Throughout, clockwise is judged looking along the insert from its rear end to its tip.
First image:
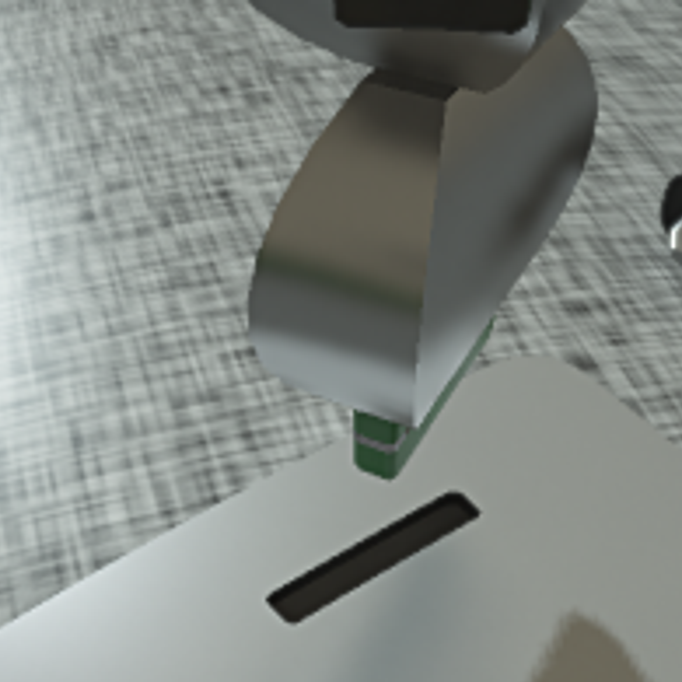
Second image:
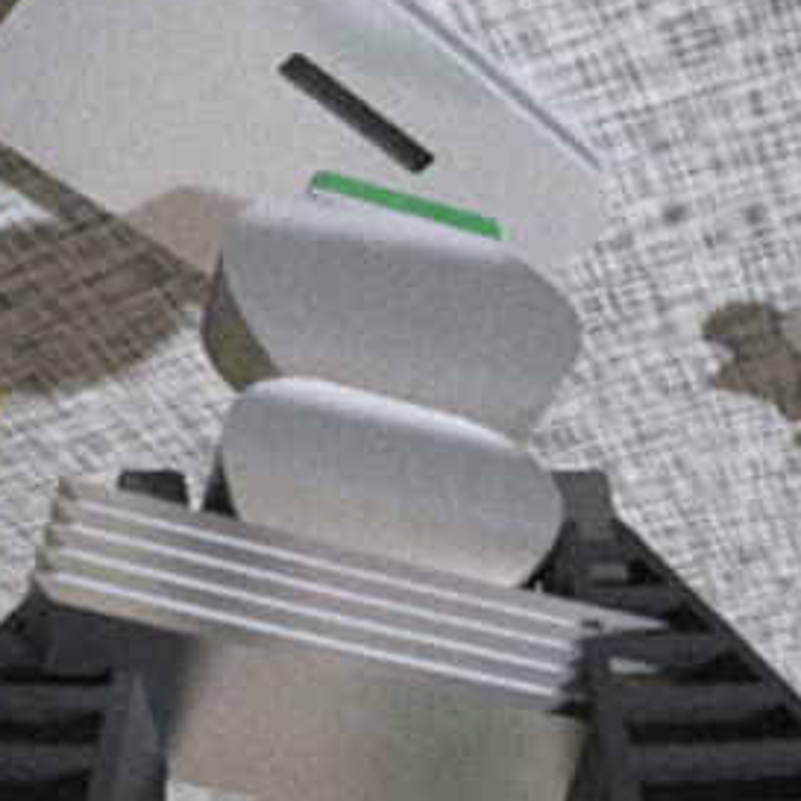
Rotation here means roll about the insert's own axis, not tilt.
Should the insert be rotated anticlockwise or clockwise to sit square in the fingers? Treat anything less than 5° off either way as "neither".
anticlockwise
